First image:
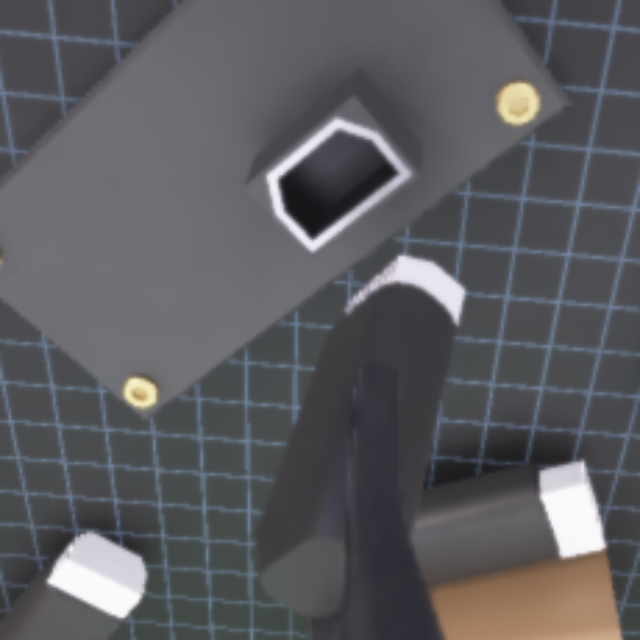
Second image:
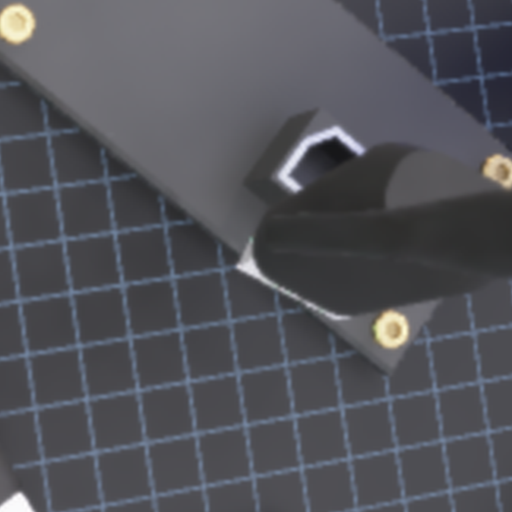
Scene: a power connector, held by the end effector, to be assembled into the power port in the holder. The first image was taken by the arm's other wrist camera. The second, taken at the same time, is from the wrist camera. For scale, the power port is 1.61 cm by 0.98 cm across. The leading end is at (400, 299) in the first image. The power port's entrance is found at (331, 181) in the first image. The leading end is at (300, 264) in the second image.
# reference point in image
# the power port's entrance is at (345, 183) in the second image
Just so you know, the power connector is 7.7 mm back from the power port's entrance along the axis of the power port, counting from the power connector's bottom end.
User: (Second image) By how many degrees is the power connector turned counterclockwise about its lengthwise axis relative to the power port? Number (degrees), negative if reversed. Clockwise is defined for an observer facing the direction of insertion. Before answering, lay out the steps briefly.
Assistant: Across its leading end, its midline runs from (251, 238) to (349, 290)
Matched to the power port, that would run from (255, 231) to (345, 297)
So it's rolled about 9° counterclockwise
=> +9
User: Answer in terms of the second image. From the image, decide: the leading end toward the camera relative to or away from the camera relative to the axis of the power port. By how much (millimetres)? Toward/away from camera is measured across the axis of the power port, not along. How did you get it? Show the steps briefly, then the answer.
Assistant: The second image: leading end at (300, 264), power port at (345, 183)
The first image: leading end at (400, 299), power port at (331, 181)
Let g be the gap along the axis, d the offset away from the second image's camera, and s the offset downward in the second image
s ≈ 11.3 mm
In the second image it looks -7.8 mm out along the axis: 0.46 g + 0.88 d - 0.06 s = -7.8
In the first image it looks 13.0 mm out along the axis: 0.4 g - 0.91 d - 0.1 s = 13.0
Solving: g = 7.7 mm, d = -12.1 mm
=> toward, 12.1 mm
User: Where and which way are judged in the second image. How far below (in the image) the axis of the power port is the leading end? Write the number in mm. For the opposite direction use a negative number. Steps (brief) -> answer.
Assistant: Leading end at (300, 264), power port at (345, 183)
Gap along the axis ≈ 7.7 mm
Pushed straight in, it lands at (277, 264)
Its miss has a component of 75.1 px down in the image
Scale that way ≈ 6.62 px/mm
Offset = 75.1 / 6.62 = 11.3 mm
=> +11.3
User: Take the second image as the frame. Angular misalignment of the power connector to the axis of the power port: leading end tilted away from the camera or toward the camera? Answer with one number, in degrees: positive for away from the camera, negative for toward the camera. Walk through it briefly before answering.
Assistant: Leading end at (300, 264)
10 mm back along its center line: (323, 255)
If it were straight, that would be at (332, 263)
The difference has a component of 8.4 px toward the camera
At about 6.91 px/mm, that's 8.4 / 6.91 = 1.2 mm
Its rear end leans asin(1.2 / 10) = 7° that way, so its leading end points away from the camera
=> +7
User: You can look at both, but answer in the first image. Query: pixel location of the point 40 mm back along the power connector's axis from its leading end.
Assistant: (339, 510)
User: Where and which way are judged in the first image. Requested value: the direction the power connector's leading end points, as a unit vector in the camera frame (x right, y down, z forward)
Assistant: [0.16, -0.70, 0.70]
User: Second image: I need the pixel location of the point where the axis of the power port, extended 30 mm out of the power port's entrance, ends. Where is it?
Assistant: (458, 165)
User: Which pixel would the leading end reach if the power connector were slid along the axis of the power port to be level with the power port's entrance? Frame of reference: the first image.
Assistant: (402, 273)
